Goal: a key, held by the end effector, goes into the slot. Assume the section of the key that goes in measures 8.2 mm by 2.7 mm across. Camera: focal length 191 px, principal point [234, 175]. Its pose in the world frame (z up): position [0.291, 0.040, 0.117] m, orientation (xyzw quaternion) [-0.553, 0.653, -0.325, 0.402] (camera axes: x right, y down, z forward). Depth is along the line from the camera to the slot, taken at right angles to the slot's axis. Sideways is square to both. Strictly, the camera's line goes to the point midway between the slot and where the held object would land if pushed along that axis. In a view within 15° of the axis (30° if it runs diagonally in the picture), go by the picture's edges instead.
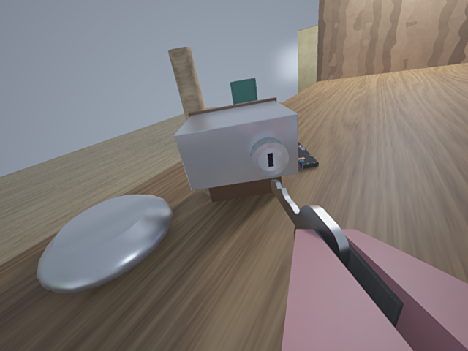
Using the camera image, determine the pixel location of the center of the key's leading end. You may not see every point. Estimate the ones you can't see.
[273, 181]
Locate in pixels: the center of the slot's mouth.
[270, 160]
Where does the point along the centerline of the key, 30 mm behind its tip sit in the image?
[297, 215]
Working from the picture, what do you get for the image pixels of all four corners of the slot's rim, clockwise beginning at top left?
[267, 153], [272, 152], [273, 166], [268, 167]
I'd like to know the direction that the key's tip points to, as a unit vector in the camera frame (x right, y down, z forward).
[-0.20, -0.50, 0.84]
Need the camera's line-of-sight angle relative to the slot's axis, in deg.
26 degrees
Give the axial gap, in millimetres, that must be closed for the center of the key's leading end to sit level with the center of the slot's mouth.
1.5 mm
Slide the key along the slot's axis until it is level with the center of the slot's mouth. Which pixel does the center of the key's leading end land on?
[272, 180]
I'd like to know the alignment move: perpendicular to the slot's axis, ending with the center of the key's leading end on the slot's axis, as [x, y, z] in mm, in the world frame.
[0.0, 0.1, 13.3]
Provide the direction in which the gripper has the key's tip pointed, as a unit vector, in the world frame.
[0.99, 0.12, 0.08]
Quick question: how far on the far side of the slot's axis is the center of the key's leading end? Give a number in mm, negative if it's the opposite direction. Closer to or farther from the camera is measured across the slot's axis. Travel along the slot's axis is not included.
12.8
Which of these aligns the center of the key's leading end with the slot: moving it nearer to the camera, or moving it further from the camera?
Nearer
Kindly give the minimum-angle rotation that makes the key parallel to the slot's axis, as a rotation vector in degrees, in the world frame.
[0, 5, -9]
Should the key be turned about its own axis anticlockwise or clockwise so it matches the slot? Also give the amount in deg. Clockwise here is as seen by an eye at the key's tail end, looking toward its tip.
Anticlockwise, 11 degrees
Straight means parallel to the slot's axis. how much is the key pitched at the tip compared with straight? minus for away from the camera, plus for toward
+7°
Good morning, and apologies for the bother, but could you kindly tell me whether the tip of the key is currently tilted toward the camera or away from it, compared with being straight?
Toward
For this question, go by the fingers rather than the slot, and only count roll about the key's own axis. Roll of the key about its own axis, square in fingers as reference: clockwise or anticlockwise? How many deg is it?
Clockwise, 2 degrees
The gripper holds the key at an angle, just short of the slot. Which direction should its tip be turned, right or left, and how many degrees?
Right, 7 degrees
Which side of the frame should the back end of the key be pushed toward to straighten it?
Left
